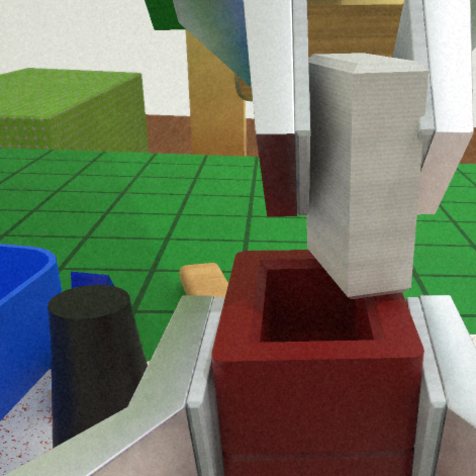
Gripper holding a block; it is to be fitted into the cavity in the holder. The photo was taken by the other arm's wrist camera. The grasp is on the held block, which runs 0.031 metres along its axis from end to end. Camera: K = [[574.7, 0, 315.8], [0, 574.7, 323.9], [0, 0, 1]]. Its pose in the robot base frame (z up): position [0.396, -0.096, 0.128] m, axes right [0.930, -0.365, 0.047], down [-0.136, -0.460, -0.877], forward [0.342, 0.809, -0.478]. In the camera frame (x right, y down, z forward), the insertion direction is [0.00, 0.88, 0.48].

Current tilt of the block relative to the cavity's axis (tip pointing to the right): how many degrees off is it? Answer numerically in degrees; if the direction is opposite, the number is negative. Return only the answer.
0.0
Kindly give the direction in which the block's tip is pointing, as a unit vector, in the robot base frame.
[0.05, -0.02, -1.00]
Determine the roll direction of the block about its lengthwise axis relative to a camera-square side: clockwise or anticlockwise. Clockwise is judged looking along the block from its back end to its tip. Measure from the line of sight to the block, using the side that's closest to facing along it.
Anticlockwise
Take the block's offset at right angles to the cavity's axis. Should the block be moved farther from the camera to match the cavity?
No
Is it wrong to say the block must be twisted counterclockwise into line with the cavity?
Yes
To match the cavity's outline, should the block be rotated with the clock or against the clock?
with
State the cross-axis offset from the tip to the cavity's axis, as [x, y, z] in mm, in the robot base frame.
[-8.4, -3.7, -0.3]
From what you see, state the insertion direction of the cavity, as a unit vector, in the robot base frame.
[0.05, -0.02, -1.00]
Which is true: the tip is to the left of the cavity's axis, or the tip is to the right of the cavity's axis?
Right
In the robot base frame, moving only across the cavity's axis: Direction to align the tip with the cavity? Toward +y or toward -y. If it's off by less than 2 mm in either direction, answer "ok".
-y
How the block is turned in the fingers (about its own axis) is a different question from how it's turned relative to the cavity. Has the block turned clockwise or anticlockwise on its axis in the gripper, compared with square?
Anticlockwise
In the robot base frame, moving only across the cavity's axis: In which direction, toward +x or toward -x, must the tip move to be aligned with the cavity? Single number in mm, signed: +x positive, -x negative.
-8
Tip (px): [354, 272]
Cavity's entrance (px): [314, 294]
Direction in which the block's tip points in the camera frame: [0.00, 0.88, 0.48]
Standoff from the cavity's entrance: 1 mm
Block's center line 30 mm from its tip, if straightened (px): [360, 67]
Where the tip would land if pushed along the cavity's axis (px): [354, 276]
